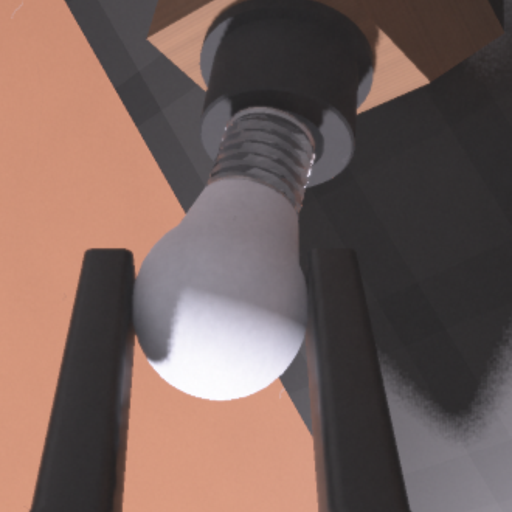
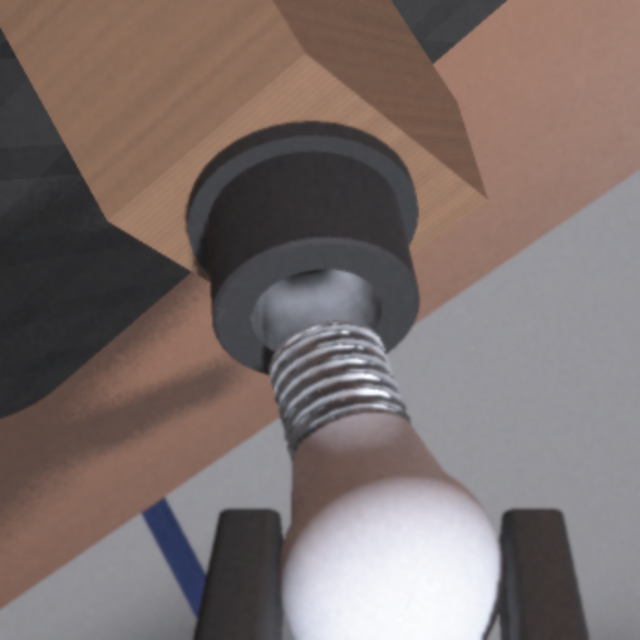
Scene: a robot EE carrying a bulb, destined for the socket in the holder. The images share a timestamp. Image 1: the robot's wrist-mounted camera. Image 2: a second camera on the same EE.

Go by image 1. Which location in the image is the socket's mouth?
(275, 142)
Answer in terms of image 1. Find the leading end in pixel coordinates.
(271, 136)
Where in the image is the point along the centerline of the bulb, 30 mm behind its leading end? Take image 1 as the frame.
(206, 350)
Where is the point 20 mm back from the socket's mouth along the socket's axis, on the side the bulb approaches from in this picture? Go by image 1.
(257, 273)
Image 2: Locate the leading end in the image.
(325, 358)
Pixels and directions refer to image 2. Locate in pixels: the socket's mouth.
(317, 315)
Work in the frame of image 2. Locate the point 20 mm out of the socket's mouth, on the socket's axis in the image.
(341, 486)
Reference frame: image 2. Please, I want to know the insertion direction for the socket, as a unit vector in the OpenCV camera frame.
[-0.15, -0.67, 0.73]
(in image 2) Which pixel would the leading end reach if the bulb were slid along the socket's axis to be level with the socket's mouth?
(323, 340)
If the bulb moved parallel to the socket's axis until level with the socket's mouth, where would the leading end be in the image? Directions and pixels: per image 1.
(273, 122)
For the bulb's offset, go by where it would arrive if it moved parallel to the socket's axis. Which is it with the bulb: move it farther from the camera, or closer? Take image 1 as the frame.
Move it farther from the camera, 3.8 mm.
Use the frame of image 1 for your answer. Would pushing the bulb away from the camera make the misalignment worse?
No
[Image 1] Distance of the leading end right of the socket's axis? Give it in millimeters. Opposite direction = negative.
-0.6
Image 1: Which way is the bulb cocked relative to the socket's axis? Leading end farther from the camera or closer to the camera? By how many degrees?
0 deg
